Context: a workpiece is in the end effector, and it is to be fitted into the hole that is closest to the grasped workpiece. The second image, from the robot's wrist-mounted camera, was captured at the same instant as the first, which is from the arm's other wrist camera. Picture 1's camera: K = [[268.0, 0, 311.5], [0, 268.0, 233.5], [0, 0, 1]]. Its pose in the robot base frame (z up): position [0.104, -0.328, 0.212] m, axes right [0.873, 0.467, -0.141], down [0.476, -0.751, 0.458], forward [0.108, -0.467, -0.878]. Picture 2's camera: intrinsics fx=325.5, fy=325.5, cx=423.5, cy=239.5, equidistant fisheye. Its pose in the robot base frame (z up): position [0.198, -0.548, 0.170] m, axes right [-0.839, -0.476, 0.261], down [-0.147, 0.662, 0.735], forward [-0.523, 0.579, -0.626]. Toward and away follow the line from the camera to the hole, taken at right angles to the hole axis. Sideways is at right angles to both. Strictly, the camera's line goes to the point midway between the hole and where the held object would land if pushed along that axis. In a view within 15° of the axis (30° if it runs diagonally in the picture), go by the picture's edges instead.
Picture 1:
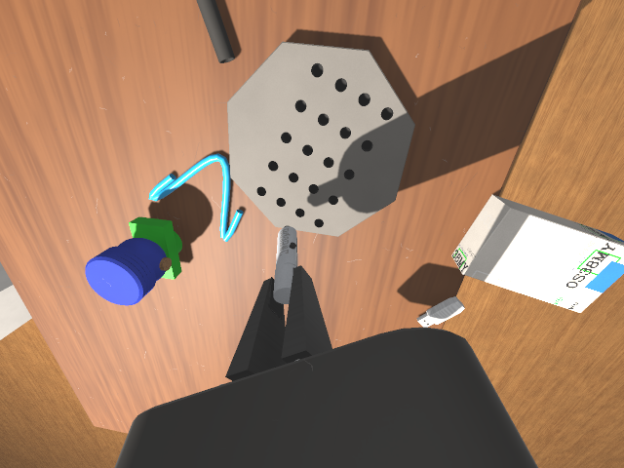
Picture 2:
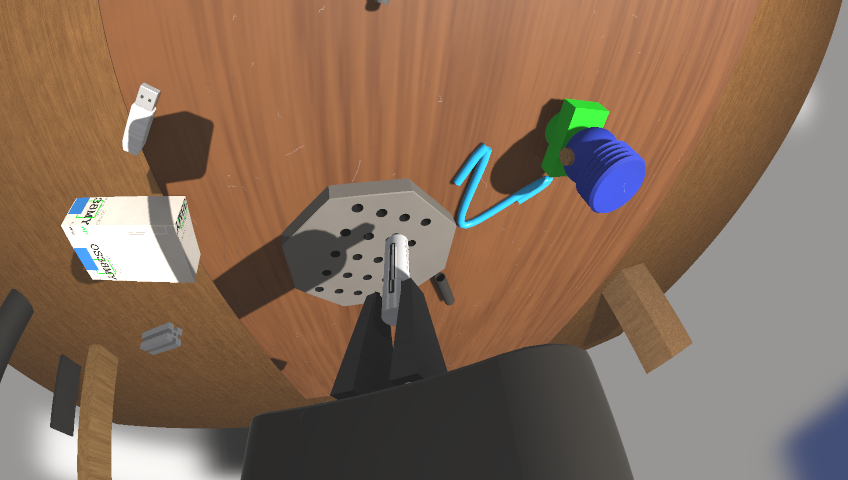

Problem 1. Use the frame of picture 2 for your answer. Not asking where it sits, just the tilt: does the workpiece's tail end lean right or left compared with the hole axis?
Left
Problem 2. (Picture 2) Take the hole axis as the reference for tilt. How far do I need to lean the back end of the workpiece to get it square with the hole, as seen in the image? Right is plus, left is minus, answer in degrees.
10°
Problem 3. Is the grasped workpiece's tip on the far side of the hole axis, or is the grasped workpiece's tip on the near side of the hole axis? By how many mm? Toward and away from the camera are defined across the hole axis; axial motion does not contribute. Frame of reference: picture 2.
1.9 mm to the near side
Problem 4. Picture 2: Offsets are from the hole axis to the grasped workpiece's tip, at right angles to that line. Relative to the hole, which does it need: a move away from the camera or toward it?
away
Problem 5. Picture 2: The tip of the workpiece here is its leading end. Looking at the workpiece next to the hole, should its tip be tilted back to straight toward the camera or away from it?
Its tip should be tilted back toward the camera.
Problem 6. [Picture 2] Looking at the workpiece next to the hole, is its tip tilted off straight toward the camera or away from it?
Its tip is tilted off away from the camera.
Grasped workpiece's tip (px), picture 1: (287, 229)
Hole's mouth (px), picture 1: (300, 212)
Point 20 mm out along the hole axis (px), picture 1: (295, 223)
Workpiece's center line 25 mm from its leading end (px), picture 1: (287, 251)
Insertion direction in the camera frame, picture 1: [0.14, -0.46, 0.88]
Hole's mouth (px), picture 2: (381, 213)
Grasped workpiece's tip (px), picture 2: (396, 237)
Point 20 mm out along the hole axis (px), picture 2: (387, 234)
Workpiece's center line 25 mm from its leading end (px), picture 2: (396, 264)
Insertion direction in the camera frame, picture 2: [-0.26, -0.74, 0.63]
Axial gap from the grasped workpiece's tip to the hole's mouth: 25.6 mm
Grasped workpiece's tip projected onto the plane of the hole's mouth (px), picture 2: (388, 209)
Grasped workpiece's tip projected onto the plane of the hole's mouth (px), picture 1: (294, 215)
